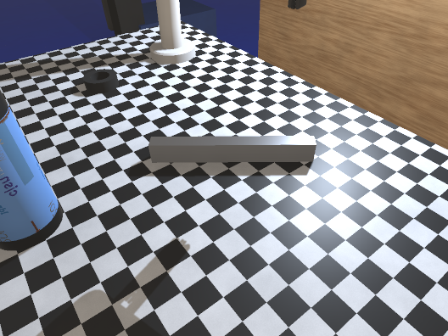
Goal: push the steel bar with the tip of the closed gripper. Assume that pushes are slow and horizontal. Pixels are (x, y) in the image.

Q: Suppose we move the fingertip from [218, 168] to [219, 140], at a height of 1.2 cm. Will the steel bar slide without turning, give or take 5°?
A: No
